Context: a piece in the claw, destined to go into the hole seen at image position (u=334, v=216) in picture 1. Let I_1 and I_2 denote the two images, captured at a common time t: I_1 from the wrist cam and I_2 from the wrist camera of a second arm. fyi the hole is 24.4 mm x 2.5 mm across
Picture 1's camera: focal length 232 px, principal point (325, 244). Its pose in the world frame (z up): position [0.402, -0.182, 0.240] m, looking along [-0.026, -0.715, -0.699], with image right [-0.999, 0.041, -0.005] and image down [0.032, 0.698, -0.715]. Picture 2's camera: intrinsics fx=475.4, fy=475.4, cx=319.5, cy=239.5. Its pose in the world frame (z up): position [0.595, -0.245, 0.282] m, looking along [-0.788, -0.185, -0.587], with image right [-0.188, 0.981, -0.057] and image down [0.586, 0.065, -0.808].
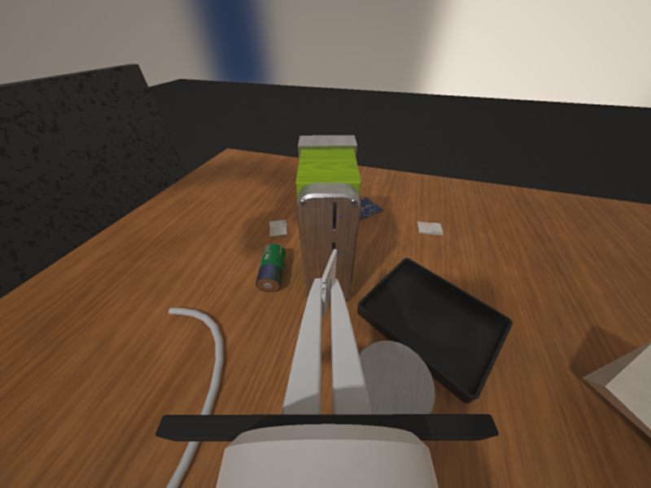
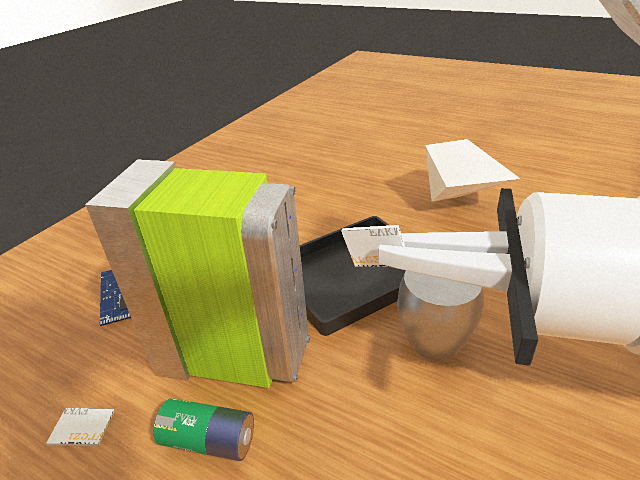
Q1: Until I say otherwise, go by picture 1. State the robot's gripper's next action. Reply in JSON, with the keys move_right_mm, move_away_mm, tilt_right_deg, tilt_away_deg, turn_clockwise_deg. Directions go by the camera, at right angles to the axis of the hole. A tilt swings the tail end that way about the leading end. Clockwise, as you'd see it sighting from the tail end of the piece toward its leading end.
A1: {"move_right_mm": 1.7, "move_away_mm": -13.3, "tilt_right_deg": 11, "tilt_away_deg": 19, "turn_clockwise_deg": 0}
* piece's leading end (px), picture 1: (334, 265)
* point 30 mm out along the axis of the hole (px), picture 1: (336, 247)
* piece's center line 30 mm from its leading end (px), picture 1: (324, 295)
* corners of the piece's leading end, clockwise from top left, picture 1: (333, 249), (337, 249), (335, 281), (332, 281)
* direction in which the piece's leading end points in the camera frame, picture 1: [0.21, -0.43, 0.88]
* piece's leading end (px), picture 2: (348, 247)
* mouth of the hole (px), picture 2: (287, 221)
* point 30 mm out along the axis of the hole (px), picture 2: (342, 225)
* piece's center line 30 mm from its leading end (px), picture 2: (400, 246)
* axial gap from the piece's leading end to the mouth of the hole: 33.4 mm
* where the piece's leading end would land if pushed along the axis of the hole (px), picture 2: (289, 242)
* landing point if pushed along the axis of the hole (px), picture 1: (332, 231)
